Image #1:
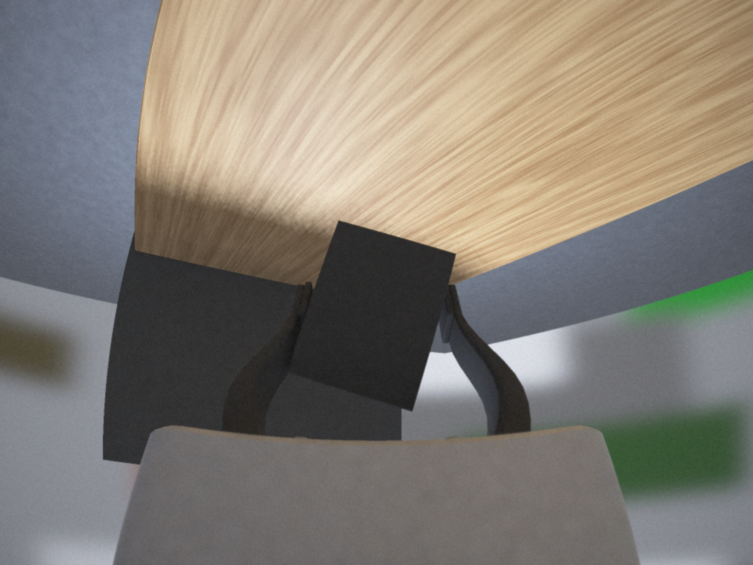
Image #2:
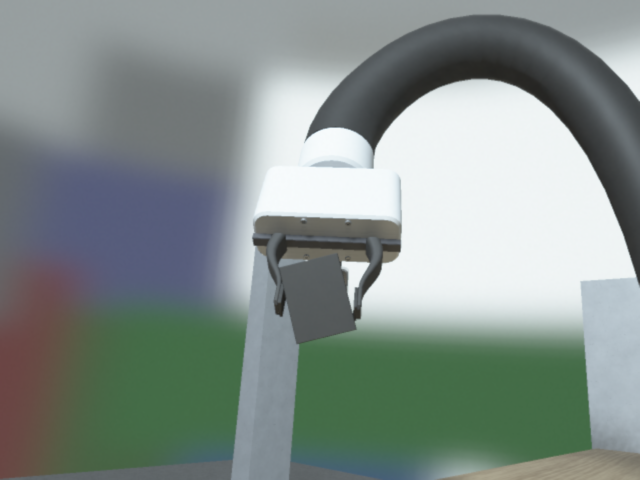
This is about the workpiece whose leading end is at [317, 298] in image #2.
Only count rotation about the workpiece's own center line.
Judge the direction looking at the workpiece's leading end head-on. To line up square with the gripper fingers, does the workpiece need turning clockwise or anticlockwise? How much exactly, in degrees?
16.9° clockwise
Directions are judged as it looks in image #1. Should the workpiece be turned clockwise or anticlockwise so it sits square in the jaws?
Anticlockwise
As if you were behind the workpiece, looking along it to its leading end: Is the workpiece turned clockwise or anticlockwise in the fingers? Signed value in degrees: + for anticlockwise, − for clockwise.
-16.9
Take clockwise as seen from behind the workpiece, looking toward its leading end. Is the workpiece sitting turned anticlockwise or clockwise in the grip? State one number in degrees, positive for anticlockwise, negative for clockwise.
-16.9
